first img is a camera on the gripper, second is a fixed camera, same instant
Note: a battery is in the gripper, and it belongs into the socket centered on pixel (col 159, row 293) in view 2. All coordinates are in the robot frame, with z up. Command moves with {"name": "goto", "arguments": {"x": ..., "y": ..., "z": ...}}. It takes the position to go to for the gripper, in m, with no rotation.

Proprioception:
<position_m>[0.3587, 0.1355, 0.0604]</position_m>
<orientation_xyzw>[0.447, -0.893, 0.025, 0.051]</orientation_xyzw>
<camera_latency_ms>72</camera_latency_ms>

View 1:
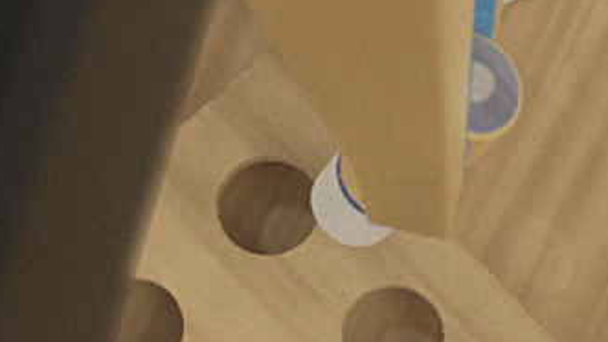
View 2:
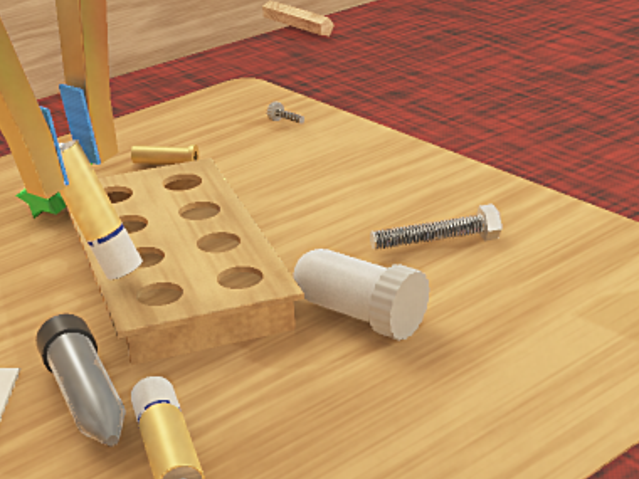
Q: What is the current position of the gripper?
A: [0.3587, 0.1355, 0.0604]
